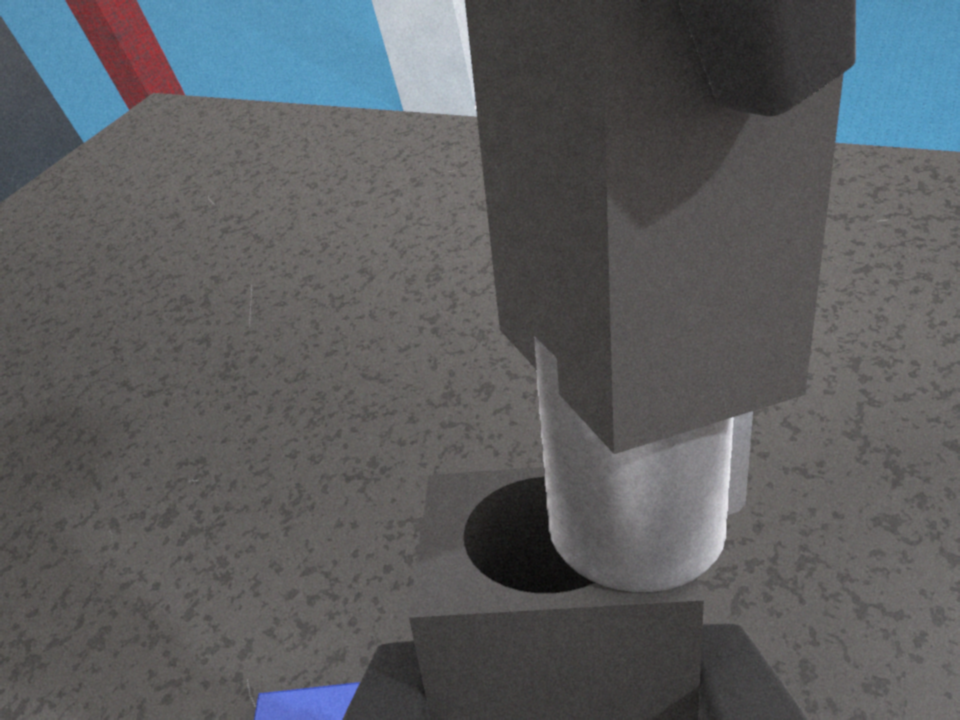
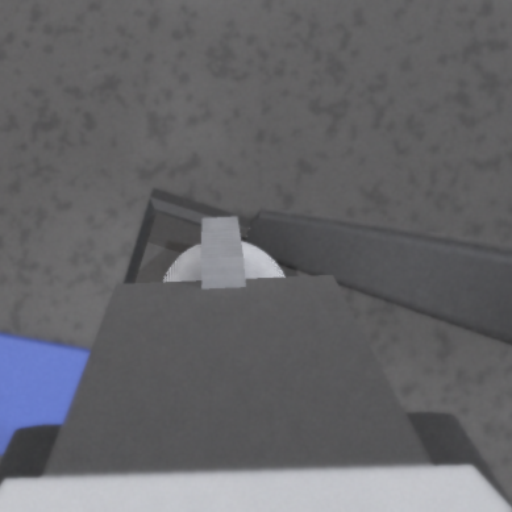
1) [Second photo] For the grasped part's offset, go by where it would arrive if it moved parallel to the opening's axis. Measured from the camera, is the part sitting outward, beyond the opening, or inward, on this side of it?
Inward

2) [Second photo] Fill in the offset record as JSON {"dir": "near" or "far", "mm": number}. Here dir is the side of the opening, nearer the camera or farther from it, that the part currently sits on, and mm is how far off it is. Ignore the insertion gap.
{"dir": "near", "mm": 7}

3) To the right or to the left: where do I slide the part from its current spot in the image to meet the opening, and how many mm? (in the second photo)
To the left, 3 mm

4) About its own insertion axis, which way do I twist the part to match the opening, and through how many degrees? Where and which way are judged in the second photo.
Clockwise, through 20.6 degrees.

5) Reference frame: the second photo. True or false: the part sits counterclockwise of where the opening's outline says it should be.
True.

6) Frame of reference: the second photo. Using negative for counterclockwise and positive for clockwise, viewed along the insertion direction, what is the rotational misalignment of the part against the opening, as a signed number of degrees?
-20.6°
